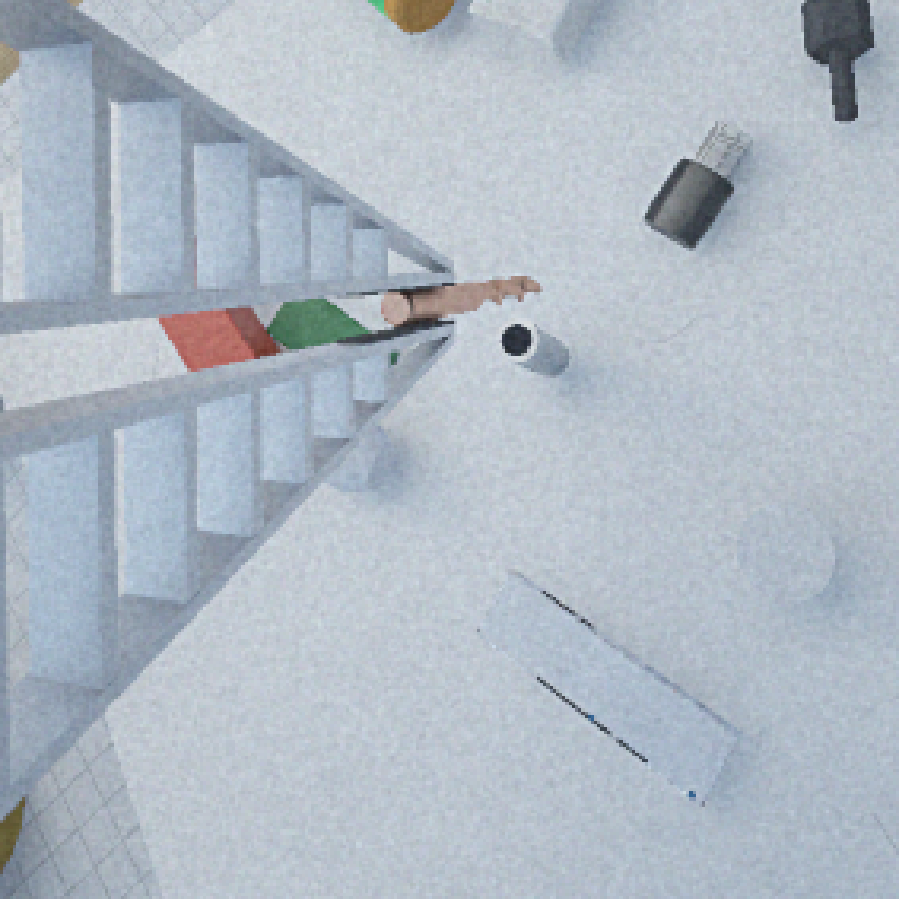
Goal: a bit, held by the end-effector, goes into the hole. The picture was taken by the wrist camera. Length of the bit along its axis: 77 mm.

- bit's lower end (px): (531, 286)
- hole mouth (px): (516, 340)
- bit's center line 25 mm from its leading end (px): (498, 291)
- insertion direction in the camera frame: [0.30, 0.24, 0.92]
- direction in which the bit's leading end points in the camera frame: [0.34, -0.01, 0.94]
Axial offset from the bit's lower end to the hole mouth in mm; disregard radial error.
Can't tell exactly at this size: about 2 to 25 mm. A closer look would help.
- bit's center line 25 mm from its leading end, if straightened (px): (502, 264)
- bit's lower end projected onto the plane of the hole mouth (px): (538, 292)
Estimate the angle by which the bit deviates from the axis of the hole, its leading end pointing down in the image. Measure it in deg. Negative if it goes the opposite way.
-14
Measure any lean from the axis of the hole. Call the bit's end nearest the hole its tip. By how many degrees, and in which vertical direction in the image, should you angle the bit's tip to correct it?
14° down
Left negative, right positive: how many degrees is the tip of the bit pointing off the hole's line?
3°
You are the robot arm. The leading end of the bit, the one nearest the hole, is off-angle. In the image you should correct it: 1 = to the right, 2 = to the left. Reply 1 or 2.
2
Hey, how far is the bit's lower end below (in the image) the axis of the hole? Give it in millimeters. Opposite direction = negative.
-12.5
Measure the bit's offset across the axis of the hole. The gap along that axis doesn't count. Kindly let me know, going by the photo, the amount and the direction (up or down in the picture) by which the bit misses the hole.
Up, 12.5 mm
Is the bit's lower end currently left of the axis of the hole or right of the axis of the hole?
right
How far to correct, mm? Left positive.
6.3 mm
